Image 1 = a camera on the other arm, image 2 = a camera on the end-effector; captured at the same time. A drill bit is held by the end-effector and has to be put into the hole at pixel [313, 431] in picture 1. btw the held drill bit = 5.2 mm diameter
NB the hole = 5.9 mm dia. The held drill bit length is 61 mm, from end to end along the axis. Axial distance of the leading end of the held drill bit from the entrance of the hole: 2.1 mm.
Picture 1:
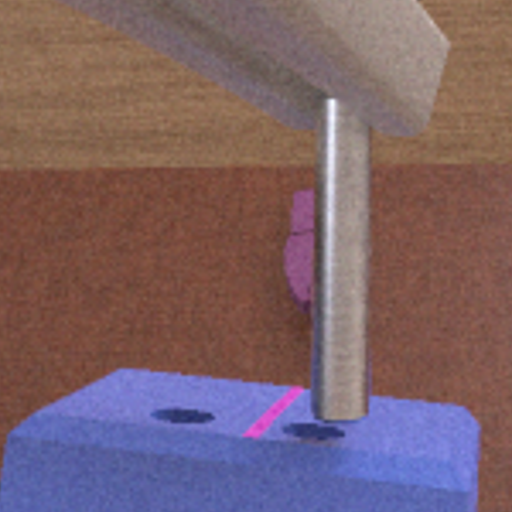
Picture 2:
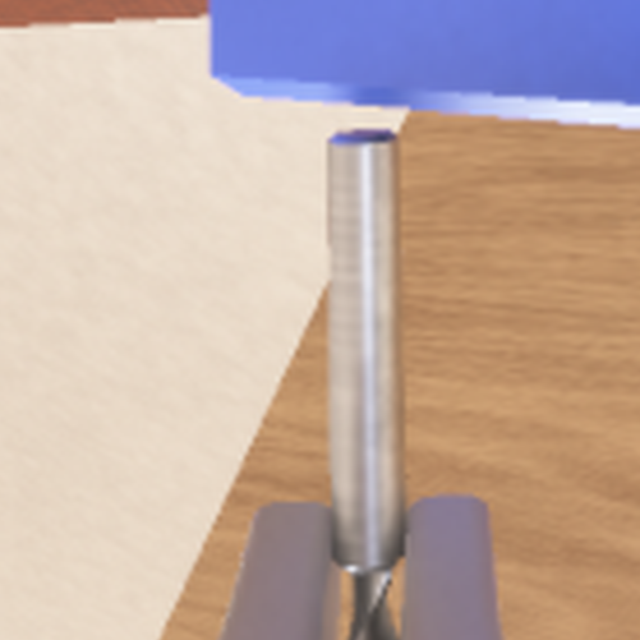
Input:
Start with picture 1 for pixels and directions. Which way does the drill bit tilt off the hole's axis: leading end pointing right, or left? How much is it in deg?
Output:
right, 3.5°
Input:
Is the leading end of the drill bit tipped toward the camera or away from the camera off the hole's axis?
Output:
away
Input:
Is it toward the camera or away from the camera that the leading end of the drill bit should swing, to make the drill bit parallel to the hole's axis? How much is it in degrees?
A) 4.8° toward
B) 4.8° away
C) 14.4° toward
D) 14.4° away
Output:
A
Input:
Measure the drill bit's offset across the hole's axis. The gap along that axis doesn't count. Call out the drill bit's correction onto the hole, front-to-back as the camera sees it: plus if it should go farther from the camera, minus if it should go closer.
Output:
+4 mm
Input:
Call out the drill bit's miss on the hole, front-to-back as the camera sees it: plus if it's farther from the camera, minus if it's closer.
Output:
-4 mm
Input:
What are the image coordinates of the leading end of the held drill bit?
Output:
(339, 417)
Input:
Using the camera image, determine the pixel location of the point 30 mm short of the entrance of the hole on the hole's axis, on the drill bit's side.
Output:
(339, 88)
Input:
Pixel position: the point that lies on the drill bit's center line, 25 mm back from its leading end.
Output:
(344, 119)
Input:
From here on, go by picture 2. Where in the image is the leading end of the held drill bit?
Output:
(363, 132)
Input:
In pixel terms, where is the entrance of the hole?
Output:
(422, 94)
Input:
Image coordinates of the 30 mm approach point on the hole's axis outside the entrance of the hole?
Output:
(435, 535)
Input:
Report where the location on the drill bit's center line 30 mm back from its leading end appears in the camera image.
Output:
(370, 605)
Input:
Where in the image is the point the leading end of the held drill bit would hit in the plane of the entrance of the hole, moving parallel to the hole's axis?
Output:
(362, 101)
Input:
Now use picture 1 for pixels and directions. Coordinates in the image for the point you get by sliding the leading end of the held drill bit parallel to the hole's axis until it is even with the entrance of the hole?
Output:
(337, 444)
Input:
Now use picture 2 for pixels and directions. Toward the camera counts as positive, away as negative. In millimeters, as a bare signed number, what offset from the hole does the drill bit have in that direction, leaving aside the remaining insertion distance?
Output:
2
